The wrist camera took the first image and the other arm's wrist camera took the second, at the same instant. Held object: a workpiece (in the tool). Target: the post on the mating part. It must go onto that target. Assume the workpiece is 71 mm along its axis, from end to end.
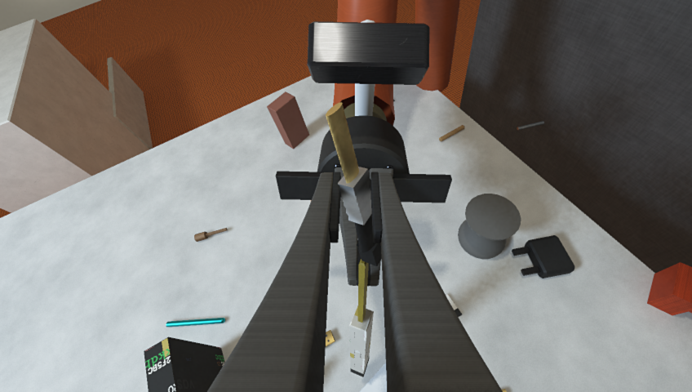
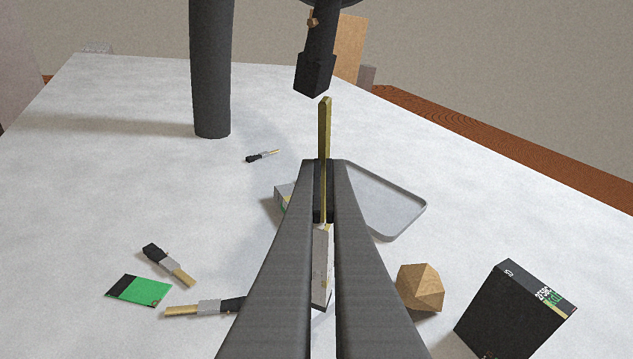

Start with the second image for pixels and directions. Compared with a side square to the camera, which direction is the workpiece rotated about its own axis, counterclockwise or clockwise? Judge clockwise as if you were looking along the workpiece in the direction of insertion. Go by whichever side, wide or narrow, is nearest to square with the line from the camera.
clockwise
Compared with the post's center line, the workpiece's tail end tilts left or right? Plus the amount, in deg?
11.8° right
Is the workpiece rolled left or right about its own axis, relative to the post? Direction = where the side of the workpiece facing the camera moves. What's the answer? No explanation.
left
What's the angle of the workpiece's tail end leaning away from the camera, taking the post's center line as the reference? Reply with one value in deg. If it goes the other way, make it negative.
-1.6
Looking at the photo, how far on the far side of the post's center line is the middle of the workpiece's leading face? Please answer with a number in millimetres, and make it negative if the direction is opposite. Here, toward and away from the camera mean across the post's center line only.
-0.4
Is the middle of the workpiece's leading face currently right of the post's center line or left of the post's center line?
left
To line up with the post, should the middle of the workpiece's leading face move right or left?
right
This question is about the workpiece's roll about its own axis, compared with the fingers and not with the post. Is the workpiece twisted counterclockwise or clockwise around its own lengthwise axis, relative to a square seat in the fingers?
clockwise
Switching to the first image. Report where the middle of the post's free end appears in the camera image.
(364, 259)
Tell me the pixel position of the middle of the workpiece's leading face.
(374, 254)
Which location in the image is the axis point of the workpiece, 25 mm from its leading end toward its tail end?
(364, 216)
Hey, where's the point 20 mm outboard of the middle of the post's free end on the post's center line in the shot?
(365, 231)
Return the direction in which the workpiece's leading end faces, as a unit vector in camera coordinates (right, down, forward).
[0.21, 0.72, 0.66]
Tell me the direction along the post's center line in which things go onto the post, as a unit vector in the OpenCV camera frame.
[0.00, 0.71, 0.70]
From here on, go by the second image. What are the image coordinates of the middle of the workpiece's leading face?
(311, 89)
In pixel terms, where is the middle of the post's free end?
(325, 98)
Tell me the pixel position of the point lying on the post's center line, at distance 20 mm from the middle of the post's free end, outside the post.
(326, 33)
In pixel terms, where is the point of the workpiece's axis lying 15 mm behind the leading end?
(321, 40)
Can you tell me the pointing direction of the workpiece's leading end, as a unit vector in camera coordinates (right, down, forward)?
[-0.22, 0.71, 0.67]
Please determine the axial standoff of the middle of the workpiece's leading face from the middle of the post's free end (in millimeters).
3.5
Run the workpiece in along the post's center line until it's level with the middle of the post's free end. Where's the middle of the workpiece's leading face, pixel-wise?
(311, 99)
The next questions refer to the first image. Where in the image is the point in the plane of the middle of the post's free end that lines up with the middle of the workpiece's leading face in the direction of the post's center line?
(374, 258)
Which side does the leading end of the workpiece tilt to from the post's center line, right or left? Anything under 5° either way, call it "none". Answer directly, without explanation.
right
